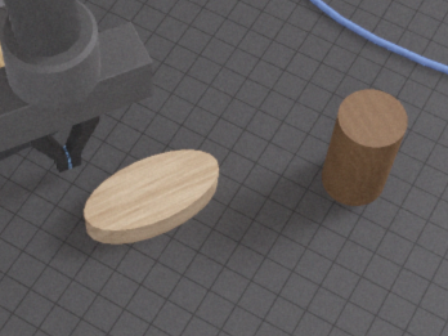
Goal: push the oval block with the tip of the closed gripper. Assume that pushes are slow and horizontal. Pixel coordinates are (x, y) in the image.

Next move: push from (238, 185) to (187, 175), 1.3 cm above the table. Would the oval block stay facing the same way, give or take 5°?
No
